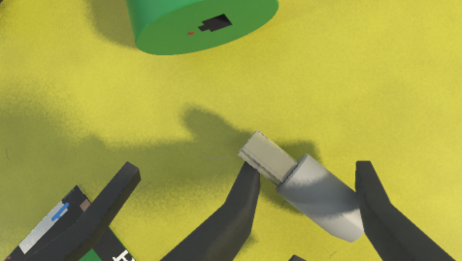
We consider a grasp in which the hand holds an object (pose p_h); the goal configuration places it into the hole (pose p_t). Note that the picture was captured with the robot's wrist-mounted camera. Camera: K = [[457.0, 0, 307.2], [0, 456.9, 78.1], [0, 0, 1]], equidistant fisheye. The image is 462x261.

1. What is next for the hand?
Swing the object's rear end 33 degrees left and 3 degrees to the near side, pivoting on its tip. Twist it 4 degrees counterclockwise, as seen from its rear end. Shift the object 1 mm right. Then push it straight in.
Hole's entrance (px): (217, 23)
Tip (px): (249, 138)
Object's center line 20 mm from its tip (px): (303, 182)
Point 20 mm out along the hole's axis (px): (235, 85)
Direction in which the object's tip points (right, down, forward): [-0.77, -0.63, 0.00]
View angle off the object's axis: 89 degrees
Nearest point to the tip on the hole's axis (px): (251, 138)
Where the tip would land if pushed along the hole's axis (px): (215, 24)
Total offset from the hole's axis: 1 mm
